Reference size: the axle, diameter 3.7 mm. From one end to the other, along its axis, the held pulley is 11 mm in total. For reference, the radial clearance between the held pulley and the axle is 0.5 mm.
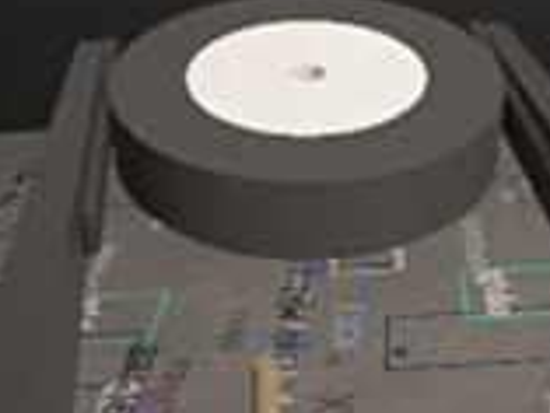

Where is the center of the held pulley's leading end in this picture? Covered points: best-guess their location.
(306, 146)
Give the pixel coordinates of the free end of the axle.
(265, 363)
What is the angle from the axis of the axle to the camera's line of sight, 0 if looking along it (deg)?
60°
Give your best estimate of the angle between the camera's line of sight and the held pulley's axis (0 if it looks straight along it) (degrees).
58°
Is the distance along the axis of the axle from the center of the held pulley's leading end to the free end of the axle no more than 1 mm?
no
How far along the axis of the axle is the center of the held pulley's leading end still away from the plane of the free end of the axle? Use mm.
26.5 mm
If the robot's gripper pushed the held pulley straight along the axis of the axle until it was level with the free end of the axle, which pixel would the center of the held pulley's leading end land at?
(309, 332)
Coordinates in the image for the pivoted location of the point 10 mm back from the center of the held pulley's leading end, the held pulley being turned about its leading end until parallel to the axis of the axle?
(305, 72)
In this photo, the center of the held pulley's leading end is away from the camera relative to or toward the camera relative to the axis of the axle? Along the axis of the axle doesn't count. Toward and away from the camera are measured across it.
away
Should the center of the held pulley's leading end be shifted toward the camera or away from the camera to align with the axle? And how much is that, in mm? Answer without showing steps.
toward, 7.8 mm
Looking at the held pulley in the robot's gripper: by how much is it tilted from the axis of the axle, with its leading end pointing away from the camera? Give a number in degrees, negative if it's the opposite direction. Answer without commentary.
13
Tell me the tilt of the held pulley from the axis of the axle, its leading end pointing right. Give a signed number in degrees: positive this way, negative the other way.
0
